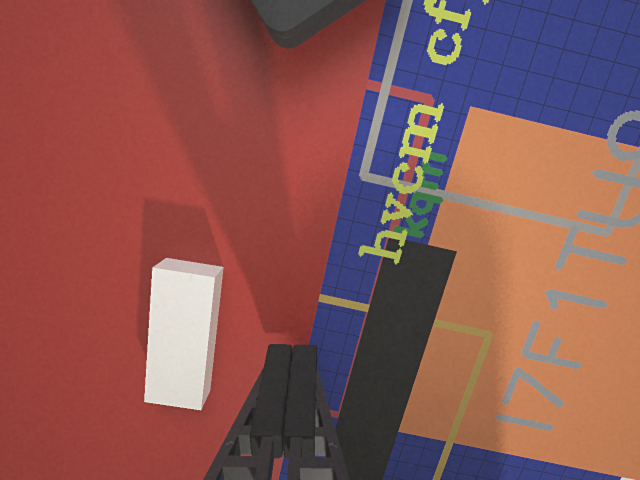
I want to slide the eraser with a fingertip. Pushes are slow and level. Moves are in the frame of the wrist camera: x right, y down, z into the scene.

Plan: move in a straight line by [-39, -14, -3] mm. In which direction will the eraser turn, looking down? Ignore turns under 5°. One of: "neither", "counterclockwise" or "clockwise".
counterclockwise

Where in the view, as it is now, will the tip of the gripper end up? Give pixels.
[179, 317]
